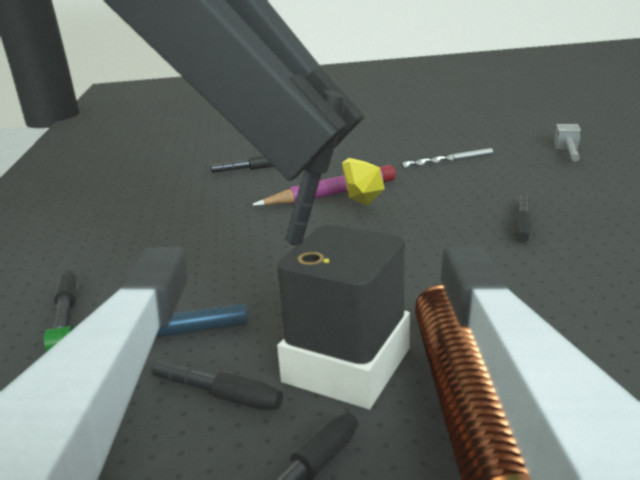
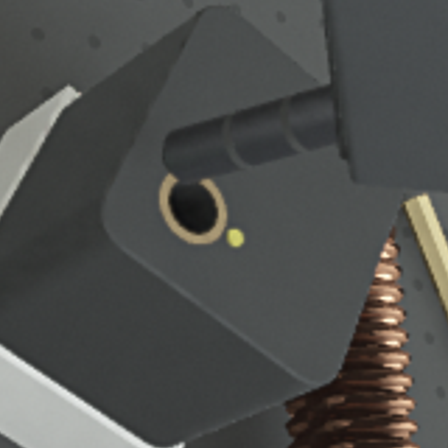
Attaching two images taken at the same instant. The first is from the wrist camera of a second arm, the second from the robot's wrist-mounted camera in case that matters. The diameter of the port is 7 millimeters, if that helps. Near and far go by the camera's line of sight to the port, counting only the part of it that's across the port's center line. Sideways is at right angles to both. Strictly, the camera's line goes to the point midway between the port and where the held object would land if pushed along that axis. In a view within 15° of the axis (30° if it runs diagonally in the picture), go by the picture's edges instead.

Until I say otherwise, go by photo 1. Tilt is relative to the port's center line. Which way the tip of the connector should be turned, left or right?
It should be turned to the right.
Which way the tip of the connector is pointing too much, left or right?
It points too much to the left.
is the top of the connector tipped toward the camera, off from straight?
yes
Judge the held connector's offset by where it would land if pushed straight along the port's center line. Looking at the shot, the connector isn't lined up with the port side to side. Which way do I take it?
Right
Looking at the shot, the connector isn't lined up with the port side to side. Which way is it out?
Left
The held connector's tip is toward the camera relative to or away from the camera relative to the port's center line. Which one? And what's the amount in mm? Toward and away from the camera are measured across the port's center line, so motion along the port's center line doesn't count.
Away, 3 mm
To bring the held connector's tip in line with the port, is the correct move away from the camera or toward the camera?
Toward
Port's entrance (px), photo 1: [310, 258]
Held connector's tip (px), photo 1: [293, 242]
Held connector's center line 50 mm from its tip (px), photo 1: [329, 110]
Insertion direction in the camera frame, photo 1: [0.06, 0.90, 0.42]
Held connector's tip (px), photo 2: [174, 159]
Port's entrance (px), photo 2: [193, 206]
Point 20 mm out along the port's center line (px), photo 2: [299, 145]
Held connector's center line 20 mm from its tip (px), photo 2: [324, 116]
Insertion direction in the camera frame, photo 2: [-0.70, 0.32, 0.64]
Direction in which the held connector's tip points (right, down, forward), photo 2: [-0.88, 0.21, 0.41]
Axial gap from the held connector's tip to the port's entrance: 5 mm
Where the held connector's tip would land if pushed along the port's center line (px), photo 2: [147, 175]
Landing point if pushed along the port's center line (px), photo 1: [294, 255]
